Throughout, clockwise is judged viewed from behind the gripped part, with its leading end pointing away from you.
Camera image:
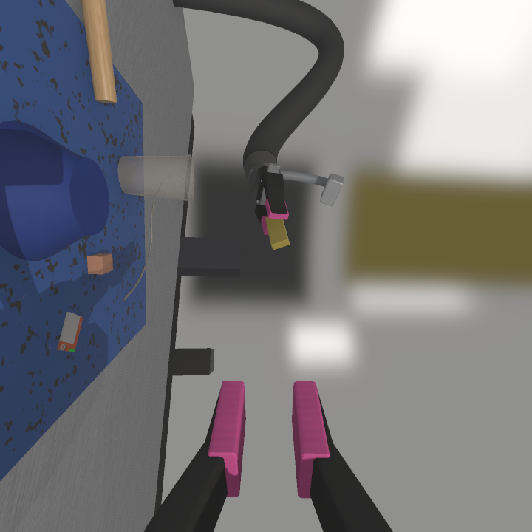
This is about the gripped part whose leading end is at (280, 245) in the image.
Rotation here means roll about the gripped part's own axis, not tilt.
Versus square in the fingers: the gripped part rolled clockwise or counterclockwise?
clockwise
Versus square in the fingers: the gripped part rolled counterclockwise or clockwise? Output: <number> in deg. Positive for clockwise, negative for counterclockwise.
31.3
